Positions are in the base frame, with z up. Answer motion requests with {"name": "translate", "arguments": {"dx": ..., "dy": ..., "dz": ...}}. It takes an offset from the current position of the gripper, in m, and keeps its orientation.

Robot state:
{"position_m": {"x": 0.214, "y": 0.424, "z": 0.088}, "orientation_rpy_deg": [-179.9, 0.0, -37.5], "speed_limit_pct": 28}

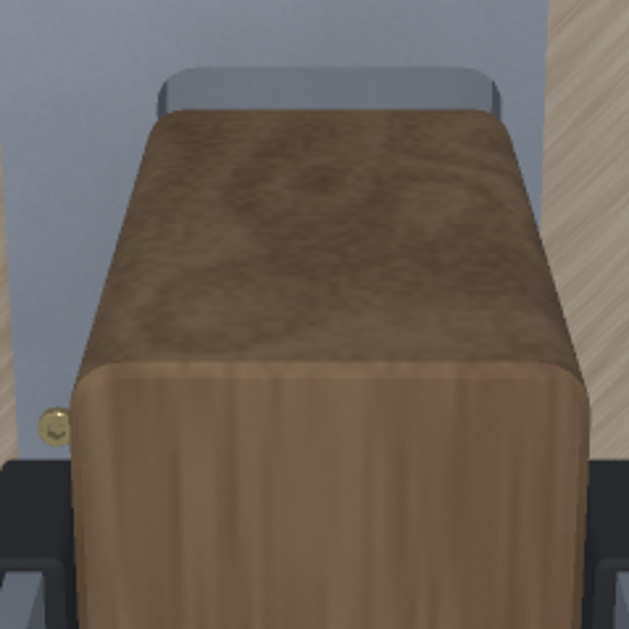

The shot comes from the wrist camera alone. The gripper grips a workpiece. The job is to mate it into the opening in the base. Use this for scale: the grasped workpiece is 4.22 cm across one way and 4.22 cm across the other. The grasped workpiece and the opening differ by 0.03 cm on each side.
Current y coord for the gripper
0.424 m

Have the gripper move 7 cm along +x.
{"name": "translate", "arguments": {"dx": 0.070, "dy": 0.000, "dz": 0.000}}
